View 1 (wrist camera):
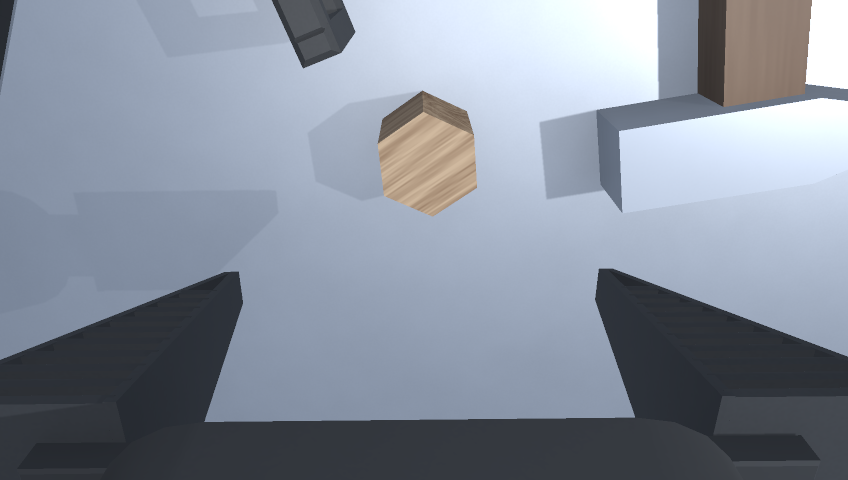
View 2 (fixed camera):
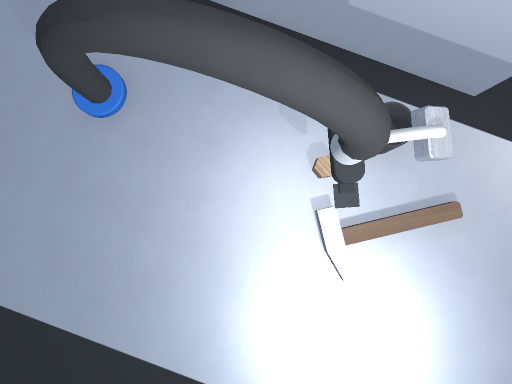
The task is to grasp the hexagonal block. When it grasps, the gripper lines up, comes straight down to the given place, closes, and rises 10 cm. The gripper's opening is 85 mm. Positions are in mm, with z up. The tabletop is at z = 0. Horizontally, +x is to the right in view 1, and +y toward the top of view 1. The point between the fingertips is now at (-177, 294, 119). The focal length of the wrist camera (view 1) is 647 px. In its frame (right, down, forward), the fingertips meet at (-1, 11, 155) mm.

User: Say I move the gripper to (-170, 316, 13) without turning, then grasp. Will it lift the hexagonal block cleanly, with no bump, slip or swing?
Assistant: No
